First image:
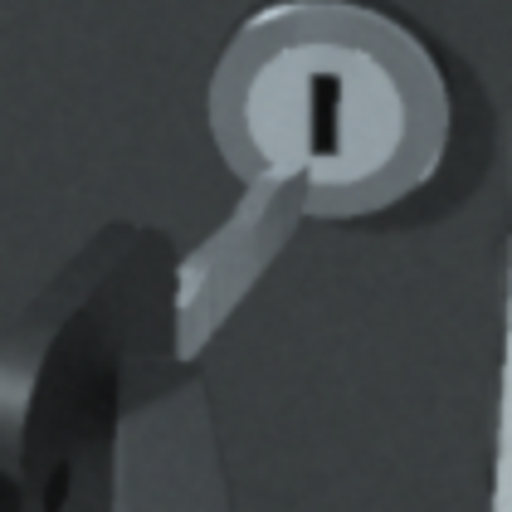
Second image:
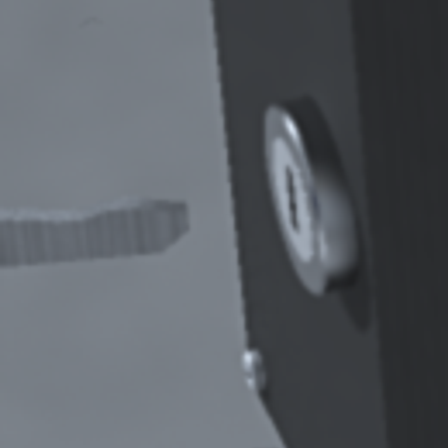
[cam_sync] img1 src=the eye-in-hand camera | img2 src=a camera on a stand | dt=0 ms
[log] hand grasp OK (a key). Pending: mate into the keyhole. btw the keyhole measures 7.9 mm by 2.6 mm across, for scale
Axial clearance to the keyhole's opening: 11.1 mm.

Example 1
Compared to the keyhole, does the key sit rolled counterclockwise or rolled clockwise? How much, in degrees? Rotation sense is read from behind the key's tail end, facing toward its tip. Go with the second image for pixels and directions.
1° clockwise

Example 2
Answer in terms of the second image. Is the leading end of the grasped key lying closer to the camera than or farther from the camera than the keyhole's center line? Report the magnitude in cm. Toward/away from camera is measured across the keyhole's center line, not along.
0.04 cm farther

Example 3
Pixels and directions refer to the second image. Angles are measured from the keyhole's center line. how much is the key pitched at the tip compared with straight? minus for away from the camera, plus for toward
+11°

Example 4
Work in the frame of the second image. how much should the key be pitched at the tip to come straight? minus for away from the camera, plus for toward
-11°

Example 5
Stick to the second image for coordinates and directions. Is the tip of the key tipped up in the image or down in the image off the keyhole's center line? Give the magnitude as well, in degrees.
8° down

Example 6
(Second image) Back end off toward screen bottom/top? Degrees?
Toward screen top, 8°
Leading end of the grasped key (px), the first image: [297, 172]
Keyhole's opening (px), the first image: [324, 115]
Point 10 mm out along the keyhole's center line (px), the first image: [309, 171]
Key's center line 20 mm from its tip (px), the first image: [197, 291]
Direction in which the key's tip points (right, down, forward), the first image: [0.41, -0.46, 0.78]
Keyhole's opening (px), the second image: [292, 199]
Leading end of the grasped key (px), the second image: [187, 216]
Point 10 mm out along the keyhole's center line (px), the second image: [200, 221]
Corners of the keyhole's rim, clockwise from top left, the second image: [286, 162], [293, 175], [299, 237], [292, 224]
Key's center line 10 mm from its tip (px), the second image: [90, 224]
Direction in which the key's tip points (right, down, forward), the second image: [0.98, -0.09, 0.18]
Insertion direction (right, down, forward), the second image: [0.90, -0.22, 0.37]
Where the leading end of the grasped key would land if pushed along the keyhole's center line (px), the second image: [290, 192]
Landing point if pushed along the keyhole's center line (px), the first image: [315, 109]
